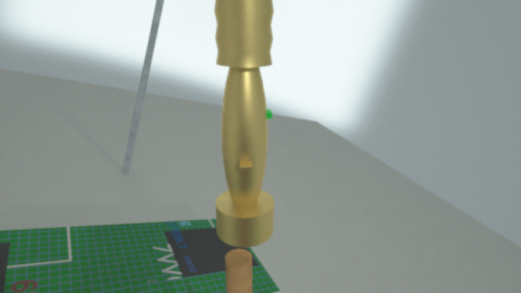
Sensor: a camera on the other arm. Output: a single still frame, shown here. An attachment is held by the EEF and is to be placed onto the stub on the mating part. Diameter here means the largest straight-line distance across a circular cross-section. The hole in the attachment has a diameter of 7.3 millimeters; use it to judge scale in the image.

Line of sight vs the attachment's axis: 54°
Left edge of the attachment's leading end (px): (216, 230)
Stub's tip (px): (238, 256)
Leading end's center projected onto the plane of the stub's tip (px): (245, 254)
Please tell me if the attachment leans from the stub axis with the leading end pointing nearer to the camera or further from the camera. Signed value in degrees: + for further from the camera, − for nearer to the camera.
4
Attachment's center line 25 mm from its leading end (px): (244, 134)
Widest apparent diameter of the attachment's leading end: 56 px
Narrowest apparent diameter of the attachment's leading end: 34 px
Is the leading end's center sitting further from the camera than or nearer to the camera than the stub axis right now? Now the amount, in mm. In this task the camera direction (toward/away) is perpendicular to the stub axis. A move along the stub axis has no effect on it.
1.0 mm further
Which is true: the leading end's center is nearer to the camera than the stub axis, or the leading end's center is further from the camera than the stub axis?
Further
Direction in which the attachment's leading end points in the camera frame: [-0.01, 0.93, 0.36]
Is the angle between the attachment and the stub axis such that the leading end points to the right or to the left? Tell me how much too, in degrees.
1° left
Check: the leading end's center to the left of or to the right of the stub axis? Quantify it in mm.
1.7 mm right
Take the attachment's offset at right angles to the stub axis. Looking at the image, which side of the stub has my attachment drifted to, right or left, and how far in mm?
Right, 1.7 mm
